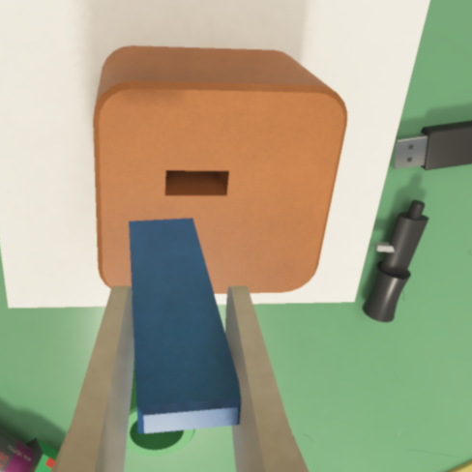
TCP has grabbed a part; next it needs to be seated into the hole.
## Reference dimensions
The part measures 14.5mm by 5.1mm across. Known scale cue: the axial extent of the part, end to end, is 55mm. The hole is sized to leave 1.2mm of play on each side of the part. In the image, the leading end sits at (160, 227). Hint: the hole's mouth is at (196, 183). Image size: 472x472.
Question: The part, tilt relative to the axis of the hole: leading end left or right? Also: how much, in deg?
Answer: Left, 1 degree
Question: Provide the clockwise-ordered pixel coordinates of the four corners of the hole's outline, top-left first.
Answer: (165, 170), (229, 170), (226, 195), (164, 195)
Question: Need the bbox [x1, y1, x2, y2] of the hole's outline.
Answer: [164, 170, 229, 195]
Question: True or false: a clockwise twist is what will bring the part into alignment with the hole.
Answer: True
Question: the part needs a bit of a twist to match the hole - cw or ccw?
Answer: cw
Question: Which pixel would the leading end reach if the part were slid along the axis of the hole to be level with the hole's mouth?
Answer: (156, 186)
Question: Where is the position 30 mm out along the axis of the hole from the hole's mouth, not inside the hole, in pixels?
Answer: (212, 242)
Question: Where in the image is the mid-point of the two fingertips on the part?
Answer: (179, 311)
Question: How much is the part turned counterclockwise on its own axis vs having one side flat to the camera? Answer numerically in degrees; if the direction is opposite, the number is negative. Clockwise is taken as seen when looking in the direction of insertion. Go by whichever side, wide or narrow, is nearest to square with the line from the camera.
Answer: -7
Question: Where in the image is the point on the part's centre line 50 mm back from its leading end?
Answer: (187, 393)
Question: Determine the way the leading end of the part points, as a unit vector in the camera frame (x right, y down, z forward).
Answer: [-0.11, -0.45, 0.89]
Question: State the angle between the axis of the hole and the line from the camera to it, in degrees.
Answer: 26 degrees
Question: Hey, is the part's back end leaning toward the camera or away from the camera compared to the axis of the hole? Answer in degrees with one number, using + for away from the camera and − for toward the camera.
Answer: -1
